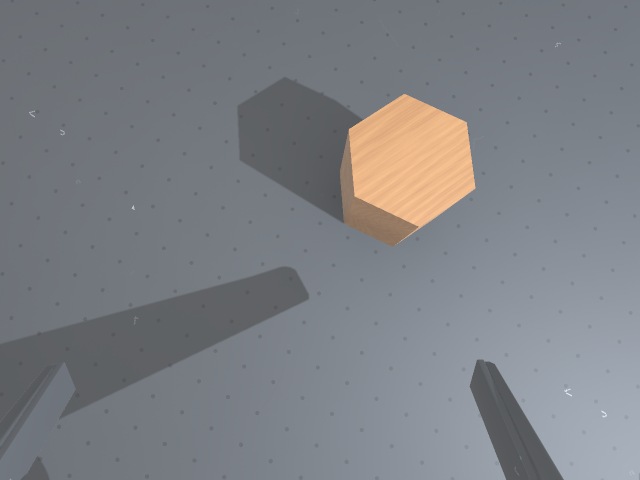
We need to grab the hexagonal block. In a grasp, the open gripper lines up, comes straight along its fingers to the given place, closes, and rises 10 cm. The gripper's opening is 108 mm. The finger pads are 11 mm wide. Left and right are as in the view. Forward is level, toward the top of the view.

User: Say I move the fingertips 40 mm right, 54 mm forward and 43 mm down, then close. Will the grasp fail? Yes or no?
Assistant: No

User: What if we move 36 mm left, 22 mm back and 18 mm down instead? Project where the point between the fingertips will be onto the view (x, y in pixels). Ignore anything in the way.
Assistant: (157, 440)

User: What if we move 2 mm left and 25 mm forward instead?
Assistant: (269, 281)

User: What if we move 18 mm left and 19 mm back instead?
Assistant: (204, 448)

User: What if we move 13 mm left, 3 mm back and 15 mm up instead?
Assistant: (210, 397)

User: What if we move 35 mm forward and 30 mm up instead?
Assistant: (264, 224)

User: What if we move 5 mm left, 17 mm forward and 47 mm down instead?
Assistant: (271, 308)

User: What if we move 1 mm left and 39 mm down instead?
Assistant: (279, 357)

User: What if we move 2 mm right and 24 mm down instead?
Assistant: (287, 362)
